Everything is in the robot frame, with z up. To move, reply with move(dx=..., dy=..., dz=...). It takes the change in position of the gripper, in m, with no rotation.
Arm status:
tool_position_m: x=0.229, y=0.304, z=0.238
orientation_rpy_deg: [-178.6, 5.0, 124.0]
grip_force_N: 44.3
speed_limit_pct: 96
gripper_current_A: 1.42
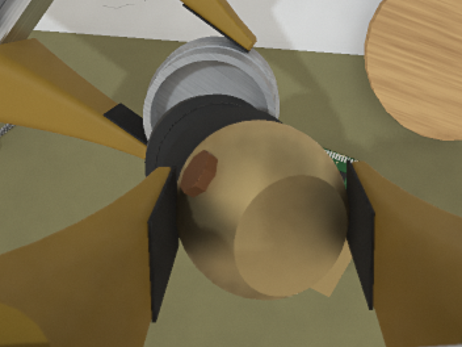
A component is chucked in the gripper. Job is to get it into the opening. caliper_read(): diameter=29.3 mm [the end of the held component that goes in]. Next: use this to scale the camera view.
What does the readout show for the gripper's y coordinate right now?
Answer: 0.304

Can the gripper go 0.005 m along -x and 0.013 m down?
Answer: move(dx=-0.005, dy=0.000, dz=-0.013)

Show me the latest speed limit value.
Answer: 96%
